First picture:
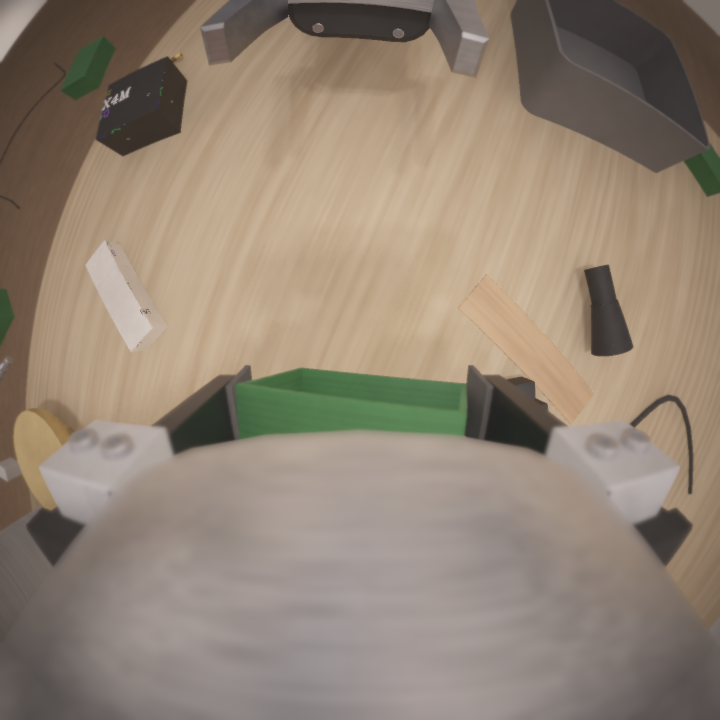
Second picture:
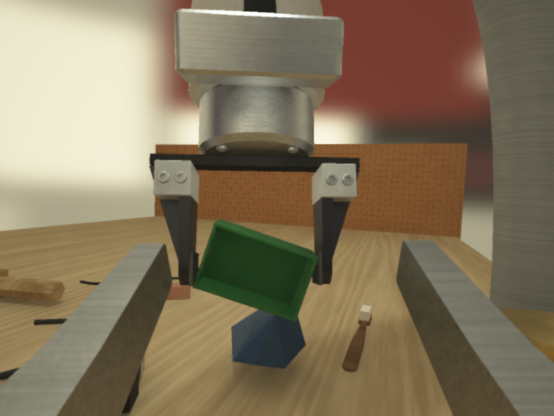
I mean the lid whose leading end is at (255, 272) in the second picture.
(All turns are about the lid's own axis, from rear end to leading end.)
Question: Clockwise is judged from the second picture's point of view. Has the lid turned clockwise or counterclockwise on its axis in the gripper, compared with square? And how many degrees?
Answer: Clockwise, 19°
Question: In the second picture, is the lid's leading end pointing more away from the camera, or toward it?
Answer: Toward
